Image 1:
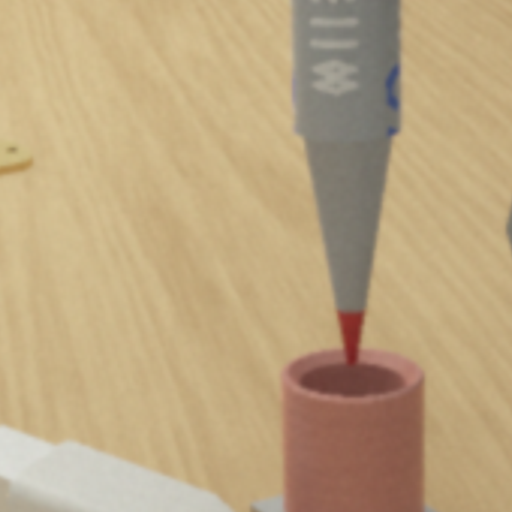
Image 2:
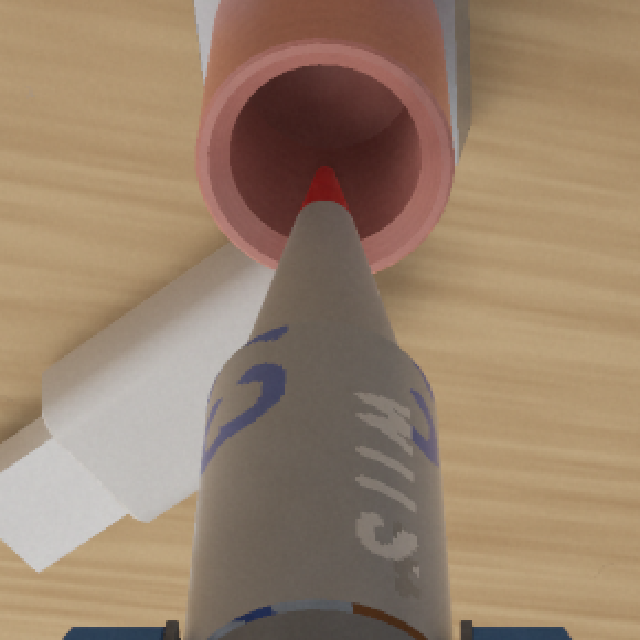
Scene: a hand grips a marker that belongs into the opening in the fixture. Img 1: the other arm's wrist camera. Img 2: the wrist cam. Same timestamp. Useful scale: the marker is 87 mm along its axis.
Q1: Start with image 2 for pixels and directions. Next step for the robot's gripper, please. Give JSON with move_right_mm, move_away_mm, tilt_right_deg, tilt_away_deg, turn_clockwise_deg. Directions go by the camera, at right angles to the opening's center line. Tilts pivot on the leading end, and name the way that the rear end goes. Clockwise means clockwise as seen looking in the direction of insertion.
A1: {"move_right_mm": 0.0, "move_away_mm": 0.0, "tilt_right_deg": 0, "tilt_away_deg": 0, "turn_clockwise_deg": 0}
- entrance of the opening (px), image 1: (352, 372)
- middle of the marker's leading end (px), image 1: (352, 363)
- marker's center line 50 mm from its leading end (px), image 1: (347, 94)
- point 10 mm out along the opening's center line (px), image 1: (351, 320)
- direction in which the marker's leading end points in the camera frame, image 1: [0.07, 0.96, 0.28]
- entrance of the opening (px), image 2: (325, 167)
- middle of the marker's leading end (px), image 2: (325, 174)
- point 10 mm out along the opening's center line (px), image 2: (324, 213)
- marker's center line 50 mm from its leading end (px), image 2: (321, 465)
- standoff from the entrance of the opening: 0.2 cm
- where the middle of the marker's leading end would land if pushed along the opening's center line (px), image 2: (325, 167)
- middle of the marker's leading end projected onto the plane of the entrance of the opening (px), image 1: (352, 372)
